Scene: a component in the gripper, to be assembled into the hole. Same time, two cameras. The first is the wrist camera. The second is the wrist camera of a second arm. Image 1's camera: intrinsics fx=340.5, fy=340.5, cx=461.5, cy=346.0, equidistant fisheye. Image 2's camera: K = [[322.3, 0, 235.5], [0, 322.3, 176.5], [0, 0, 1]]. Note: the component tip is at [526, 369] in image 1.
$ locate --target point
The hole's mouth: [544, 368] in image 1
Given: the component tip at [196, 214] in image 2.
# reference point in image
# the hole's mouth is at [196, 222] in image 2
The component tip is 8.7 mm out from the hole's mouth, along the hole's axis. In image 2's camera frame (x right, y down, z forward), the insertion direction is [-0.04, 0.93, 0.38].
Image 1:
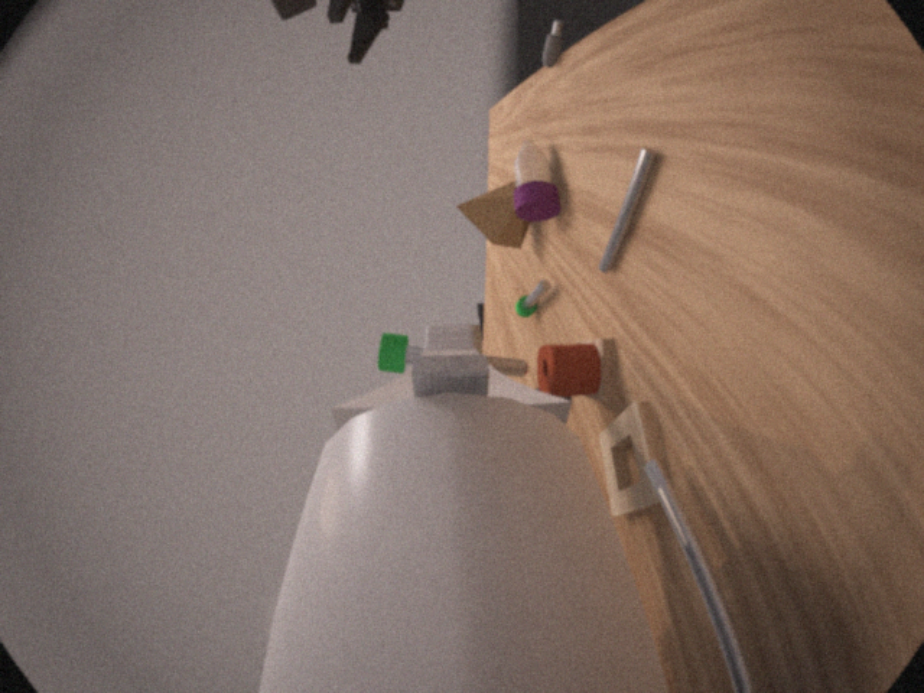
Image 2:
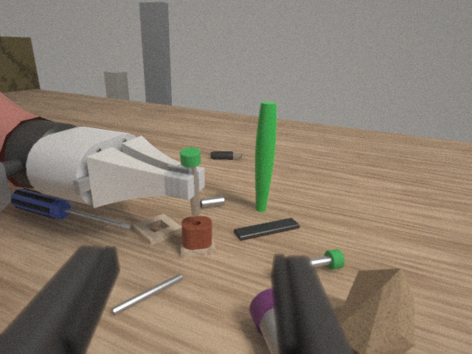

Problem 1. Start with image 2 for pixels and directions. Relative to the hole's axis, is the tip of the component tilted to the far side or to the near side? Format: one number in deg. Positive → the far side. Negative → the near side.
9

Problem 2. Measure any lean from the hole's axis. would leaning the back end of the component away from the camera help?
yes

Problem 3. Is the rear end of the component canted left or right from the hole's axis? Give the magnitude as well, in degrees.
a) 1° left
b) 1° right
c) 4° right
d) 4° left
d

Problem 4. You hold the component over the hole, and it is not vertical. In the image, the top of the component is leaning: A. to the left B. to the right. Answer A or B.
A

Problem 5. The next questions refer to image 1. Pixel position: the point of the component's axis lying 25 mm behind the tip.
[471, 362]

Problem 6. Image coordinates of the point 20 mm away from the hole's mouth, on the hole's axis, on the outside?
[501, 369]

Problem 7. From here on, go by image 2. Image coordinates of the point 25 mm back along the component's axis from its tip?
[193, 191]

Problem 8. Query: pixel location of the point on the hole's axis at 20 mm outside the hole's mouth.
[195, 203]

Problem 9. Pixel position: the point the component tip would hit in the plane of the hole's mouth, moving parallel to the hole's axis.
[196, 222]

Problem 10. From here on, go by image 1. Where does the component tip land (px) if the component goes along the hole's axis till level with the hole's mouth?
[544, 368]

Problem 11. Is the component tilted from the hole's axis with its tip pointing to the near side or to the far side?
far side

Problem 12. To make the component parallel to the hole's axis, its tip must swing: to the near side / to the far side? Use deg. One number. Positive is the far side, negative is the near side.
-5
